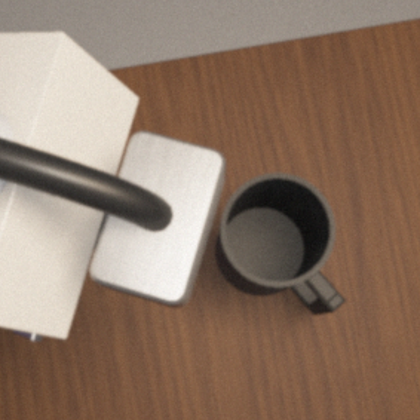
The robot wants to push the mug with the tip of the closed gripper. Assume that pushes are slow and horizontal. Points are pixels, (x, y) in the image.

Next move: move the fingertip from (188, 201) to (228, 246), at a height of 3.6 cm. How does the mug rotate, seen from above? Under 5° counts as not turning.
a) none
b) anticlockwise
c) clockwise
b
